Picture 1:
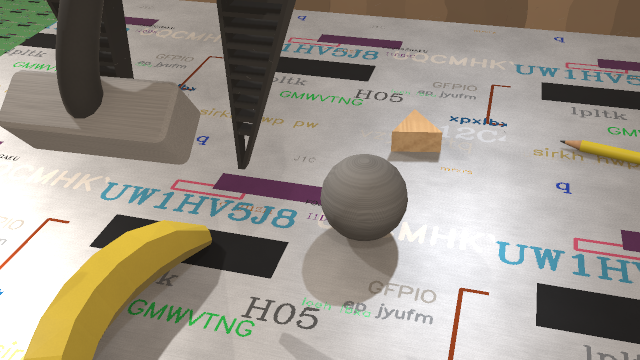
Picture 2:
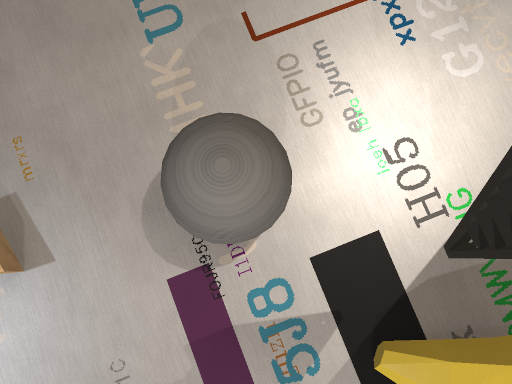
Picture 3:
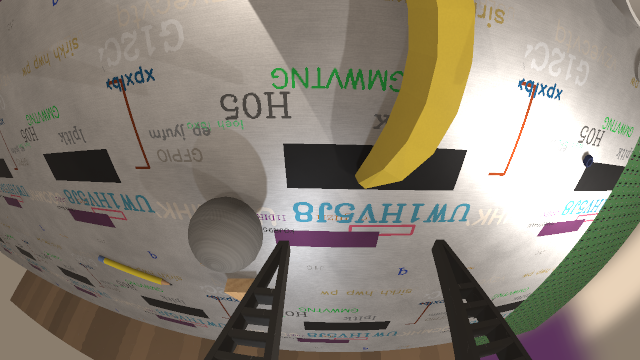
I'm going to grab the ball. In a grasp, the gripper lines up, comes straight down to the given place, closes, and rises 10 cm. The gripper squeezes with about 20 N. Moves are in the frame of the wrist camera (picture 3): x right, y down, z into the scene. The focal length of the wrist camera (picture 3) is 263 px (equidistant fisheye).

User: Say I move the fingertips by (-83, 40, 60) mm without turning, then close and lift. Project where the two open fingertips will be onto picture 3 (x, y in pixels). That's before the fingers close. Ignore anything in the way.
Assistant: (182, 274) and (257, 283)

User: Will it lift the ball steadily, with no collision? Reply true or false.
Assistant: false

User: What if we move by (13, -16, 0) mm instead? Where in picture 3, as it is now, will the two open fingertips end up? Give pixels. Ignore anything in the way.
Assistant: (325, 204) and (464, 203)

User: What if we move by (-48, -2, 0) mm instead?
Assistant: (175, 233) and (308, 242)
